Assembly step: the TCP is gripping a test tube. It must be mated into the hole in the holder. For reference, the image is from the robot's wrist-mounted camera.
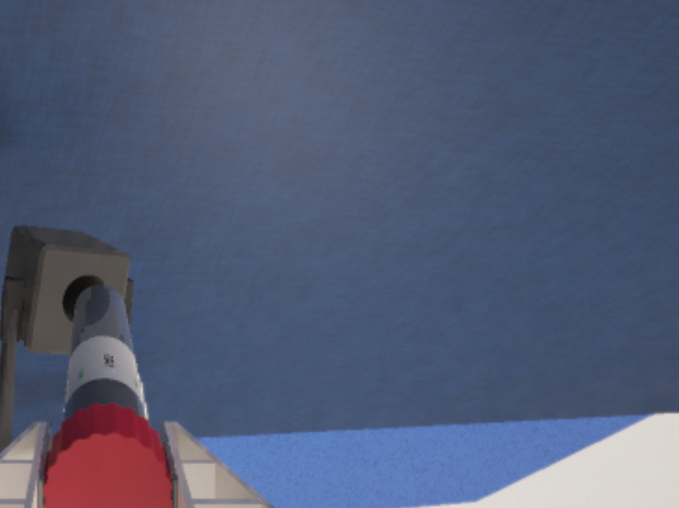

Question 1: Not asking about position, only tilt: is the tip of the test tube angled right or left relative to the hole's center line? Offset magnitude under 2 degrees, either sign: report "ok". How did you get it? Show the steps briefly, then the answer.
Tip at (100, 309)
50 mm back along its center line: (101, 352)
If it were straight, that would be at (148, 348)
The difference has a component of 44.0 px left
At about 2.59 px/mm, that's 44.0 / 2.59 = 17.0 mm
Its tail end leans asin(17.0 / 50) = 20° that way, so its tip points right
Answer: right
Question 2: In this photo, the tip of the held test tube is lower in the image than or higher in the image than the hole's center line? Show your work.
Tip at (100, 309), hole at (86, 300)
Gap along the axis ≈ 23.8 mm
Pushed straight in, it lands at (82, 295)
Its miss has a component of 5.6 px up in the image
Scale that way ≈ 2.07 px/mm
Offset = 5.6 / 2.07 = 2.7 mm
Answer: higher
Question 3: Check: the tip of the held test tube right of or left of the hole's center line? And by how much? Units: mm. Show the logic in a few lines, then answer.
Tip at (100, 309), hole at (86, 300)
Gap along the axis ≈ 23.8 mm
Pushed straight in, it lands at (82, 295)
Its miss has a component of 4.1 px left
Scale that way ≈ 1.97 px/mm
Offset = 4.1 / 1.97 = 2.1 mm
Answer: 2.1 mm left
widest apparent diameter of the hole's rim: 52 px
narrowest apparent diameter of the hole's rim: 46 px
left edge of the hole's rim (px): (62, 302)
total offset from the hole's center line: 3.4 mm
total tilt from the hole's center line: 20 degrees
